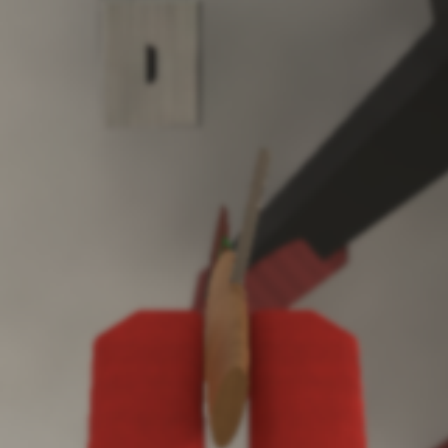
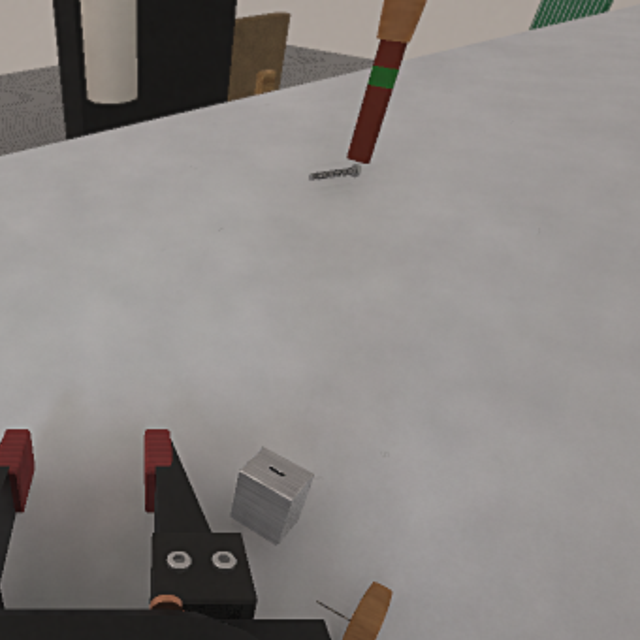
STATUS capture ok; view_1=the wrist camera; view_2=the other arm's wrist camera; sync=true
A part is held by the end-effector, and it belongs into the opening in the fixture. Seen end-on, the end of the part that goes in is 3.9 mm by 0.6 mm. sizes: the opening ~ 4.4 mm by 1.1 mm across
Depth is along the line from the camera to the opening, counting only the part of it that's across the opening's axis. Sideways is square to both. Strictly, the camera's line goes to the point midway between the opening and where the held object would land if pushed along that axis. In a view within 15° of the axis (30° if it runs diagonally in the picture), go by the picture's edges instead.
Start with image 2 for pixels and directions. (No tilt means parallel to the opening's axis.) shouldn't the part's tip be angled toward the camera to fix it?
no

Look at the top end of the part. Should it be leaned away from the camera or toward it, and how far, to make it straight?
Toward the camera, 4 degrees

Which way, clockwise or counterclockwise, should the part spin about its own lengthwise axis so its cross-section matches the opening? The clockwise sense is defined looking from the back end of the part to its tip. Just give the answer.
counterclockwise

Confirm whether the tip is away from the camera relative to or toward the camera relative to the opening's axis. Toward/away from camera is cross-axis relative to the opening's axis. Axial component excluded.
toward

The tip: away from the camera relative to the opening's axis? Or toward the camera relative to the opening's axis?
toward
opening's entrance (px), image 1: [151, 64]
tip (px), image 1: [219, 230]
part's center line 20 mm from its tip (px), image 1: [224, 313]
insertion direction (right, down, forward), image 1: [-0.08, -0.30, 0.95]
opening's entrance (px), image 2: [277, 471]
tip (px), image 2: [356, 161]
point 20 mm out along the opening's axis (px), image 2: [293, 409]
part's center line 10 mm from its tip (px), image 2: [381, 76]
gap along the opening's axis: 68.9 mm
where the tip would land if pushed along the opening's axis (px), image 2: [273, 474]
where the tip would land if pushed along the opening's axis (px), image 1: [164, 66]
